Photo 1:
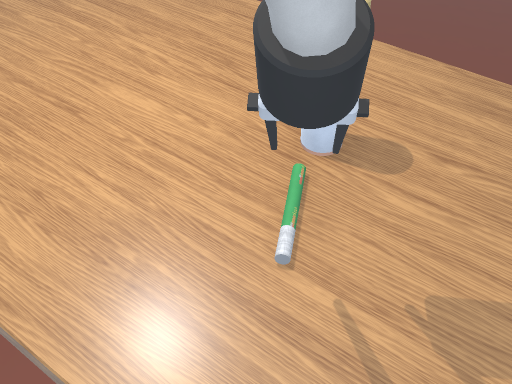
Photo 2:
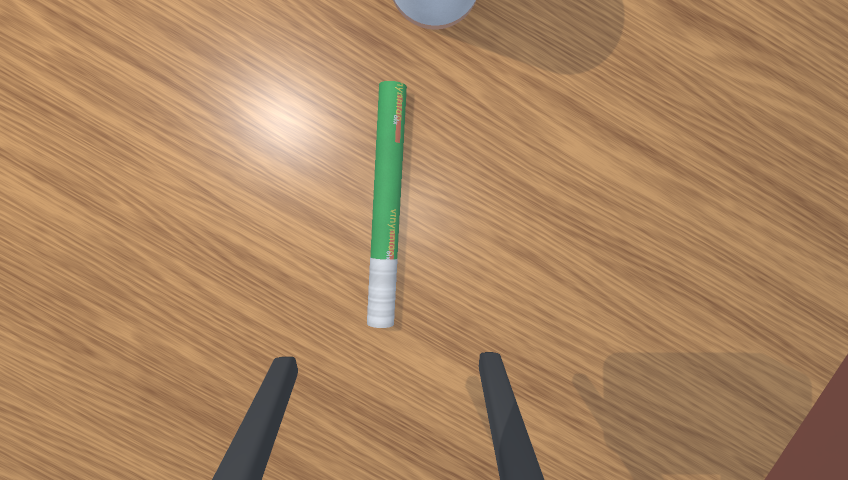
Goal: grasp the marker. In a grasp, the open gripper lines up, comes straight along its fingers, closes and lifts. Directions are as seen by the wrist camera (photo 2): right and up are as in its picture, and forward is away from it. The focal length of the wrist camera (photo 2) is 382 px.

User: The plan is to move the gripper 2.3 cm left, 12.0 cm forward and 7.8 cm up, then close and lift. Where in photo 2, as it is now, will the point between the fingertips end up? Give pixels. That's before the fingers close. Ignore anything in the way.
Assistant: (367, 162)

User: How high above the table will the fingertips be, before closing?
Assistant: 0.9 cm

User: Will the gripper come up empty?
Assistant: No

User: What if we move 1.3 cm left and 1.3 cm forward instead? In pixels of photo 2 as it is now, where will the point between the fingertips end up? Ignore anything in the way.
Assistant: (350, 348)

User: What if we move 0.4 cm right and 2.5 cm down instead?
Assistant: (402, 457)
